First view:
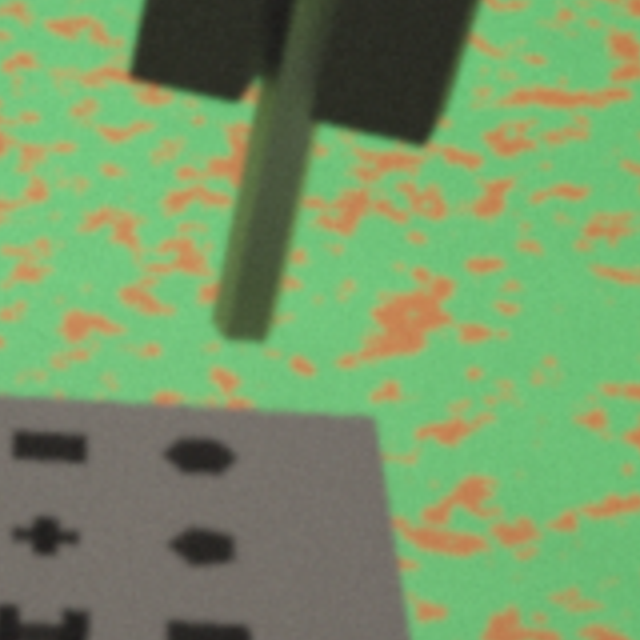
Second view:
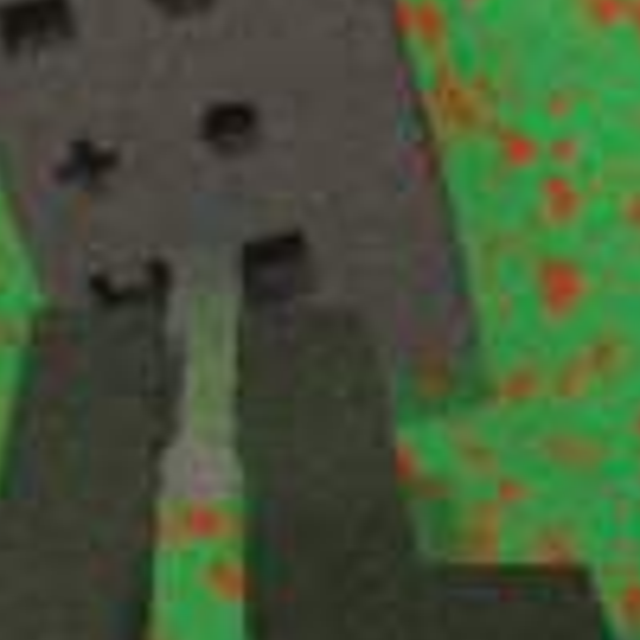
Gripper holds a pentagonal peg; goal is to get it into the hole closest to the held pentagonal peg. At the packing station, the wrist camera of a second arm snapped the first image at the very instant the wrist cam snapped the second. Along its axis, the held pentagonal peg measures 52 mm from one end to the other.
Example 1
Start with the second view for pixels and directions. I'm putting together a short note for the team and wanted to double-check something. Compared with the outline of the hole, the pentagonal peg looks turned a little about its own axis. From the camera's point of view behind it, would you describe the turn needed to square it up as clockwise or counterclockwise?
Counterclockwise
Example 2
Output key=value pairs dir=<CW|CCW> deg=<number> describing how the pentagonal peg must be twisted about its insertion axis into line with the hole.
dir=CCW deg=17.5
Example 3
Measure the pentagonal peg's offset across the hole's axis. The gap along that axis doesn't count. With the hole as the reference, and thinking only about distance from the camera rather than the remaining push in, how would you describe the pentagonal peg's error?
Closer to the camera than the target
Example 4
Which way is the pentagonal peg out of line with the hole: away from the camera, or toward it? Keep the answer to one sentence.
It is out of line toward the camera.
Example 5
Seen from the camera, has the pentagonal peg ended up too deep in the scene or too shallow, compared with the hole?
Too shallow
